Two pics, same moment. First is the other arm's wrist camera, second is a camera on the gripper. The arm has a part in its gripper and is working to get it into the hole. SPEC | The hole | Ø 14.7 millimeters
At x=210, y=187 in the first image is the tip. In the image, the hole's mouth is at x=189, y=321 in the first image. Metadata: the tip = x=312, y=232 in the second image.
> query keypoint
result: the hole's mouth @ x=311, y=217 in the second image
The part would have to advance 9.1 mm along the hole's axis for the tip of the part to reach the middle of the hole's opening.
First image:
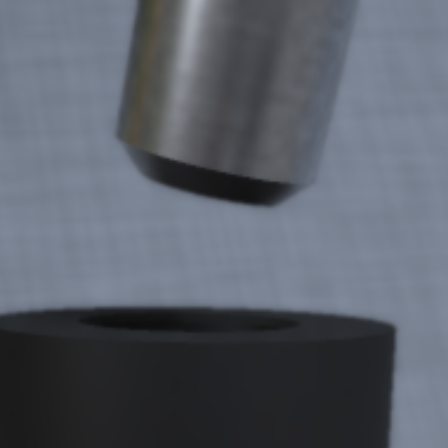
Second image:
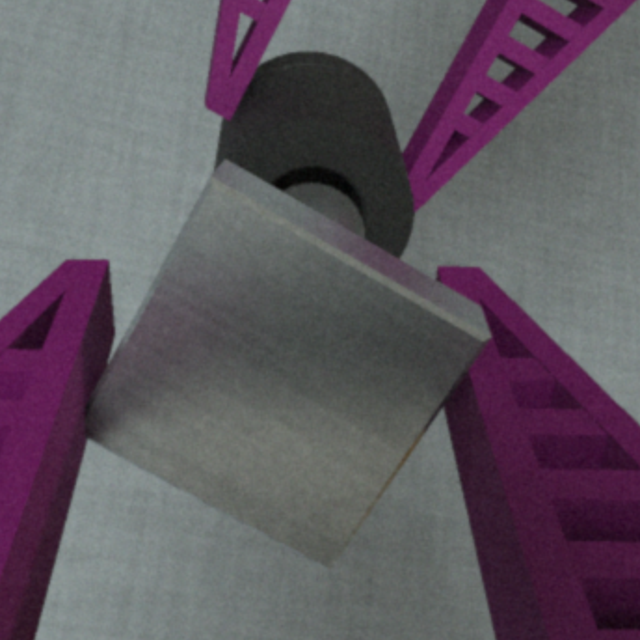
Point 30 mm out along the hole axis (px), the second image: x=318, y=338
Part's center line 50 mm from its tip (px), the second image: x=273, y=385
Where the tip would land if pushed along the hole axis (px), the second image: x=310, y=201
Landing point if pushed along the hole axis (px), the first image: x=207, y=324
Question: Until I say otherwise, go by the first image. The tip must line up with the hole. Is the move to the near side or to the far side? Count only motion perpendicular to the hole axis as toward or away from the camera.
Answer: Far side
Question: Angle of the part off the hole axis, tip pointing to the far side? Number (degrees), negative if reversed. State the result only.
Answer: 9
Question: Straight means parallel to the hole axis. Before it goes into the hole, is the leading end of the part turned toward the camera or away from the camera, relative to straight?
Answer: away
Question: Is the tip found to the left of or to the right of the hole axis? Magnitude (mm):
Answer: Right, 1.3 mm
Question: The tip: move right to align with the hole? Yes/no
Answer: No
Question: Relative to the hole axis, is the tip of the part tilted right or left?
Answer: Left
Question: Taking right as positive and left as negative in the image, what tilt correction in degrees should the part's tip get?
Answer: 11°
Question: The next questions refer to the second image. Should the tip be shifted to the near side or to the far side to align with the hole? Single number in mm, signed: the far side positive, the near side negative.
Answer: 2.5
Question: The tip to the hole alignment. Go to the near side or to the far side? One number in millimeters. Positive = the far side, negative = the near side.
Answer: 2.5
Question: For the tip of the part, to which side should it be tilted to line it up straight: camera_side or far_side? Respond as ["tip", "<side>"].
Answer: ["tip", "camera_side"]
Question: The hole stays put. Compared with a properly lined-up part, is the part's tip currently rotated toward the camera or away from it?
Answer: The tip is rotated 14° away from the camera.
